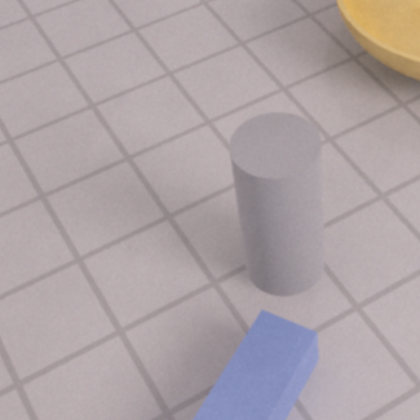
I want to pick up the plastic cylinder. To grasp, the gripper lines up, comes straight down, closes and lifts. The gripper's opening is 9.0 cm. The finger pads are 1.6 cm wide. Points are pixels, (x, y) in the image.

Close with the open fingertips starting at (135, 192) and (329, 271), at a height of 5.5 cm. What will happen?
The fingers miss it, and close on air.
